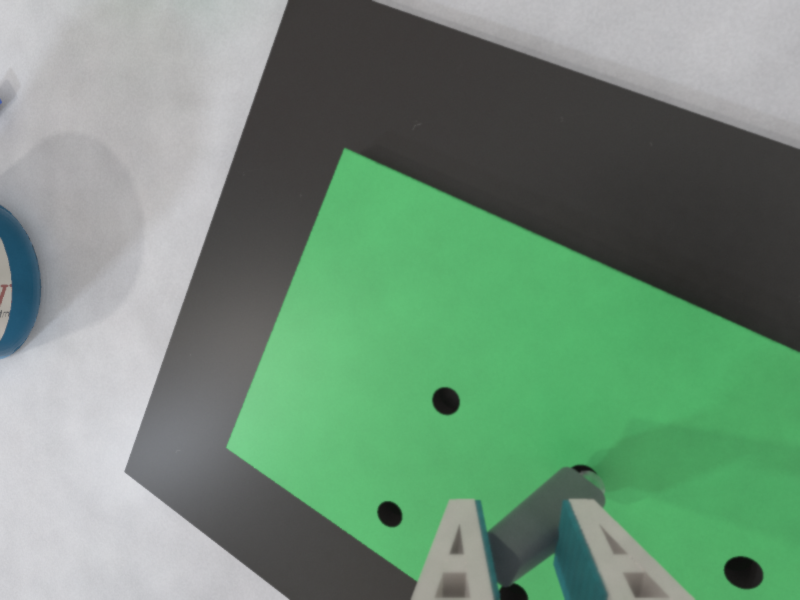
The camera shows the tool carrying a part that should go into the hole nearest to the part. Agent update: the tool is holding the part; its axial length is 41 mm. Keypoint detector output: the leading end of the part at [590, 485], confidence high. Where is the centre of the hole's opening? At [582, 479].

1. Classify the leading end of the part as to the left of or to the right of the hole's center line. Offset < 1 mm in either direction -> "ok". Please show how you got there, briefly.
Tip at [590, 485], hole at [582, 479]
Gap along the axis ≈ 2.4 mm
Pushed straight in, it lands at [590, 481]
Its miss has a component of 8.2 px right
Scale that way ≈ 4.49 px/mm
Offset = 8.2 / 4.49 = 1.8 mm
So: right
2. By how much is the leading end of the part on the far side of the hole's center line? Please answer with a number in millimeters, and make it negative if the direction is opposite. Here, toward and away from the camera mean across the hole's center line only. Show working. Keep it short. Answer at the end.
Tip at [590, 485], hole at [582, 479]
Gap along the axis ≈ 2.4 mm
Pushed straight in, it lands at [590, 481]
Its miss has a component of 0.5 px to the far side
Scale that way ≈ 4.07 px/mm
Offset = 0.5 / 4.07 = 0.1 mm
So: 0.1
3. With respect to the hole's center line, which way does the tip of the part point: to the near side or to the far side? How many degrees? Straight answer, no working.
far side, 1 degree
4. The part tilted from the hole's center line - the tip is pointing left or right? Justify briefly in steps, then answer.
Tip at [590, 485]
30 mm back along its center line: [528, 534]
If it were straight, that would be at [591, 554]
The difference has a component of 63.9 px left
At about 5.74 px/mm, that's 63.9 / 5.74 = 11.1 mm
Its back end leans asin(11.1 / 30) = 22° that way, so its tip points right
So: right
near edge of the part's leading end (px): [590, 470]
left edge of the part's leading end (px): [576, 481]
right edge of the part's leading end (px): [605, 489]
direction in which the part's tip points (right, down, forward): [0.67, -0.04, 0.74]
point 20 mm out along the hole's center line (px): [581, 519]
